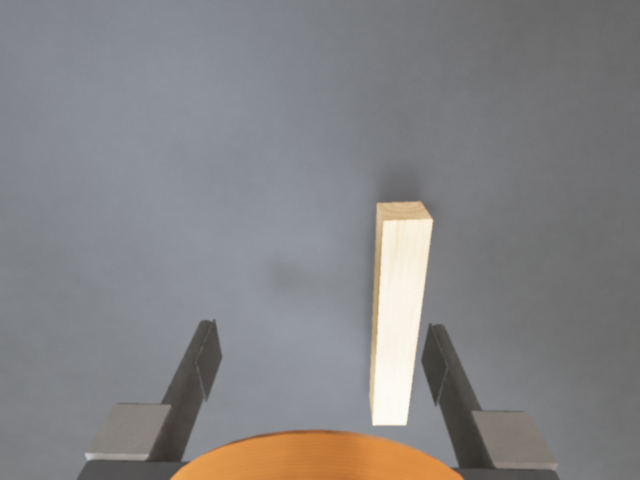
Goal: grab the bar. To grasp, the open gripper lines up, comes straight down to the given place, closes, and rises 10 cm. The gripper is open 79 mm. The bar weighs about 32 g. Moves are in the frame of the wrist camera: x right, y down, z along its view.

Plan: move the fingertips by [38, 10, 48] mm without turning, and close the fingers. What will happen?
It's held firmly, and lifts cleanly.

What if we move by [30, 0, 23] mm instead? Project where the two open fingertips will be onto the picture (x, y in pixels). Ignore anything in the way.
[301, 323] and [475, 326]

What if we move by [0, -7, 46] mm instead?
[245, 299] and [396, 302]

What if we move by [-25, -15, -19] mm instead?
[122, 310] and [365, 315]

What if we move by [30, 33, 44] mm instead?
[303, 376] and [456, 379]

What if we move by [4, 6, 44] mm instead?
[252, 324] and [404, 327]

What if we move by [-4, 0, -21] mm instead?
[186, 358] and [434, 363]
